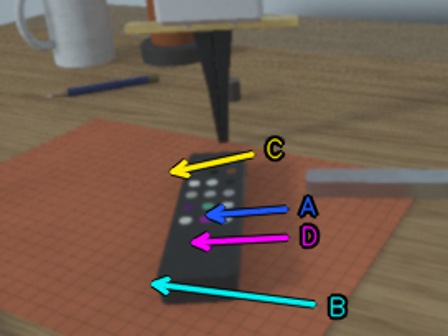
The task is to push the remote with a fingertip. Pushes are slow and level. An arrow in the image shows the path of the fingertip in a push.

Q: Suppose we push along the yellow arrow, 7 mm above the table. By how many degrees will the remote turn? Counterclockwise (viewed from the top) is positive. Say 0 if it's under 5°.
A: 16
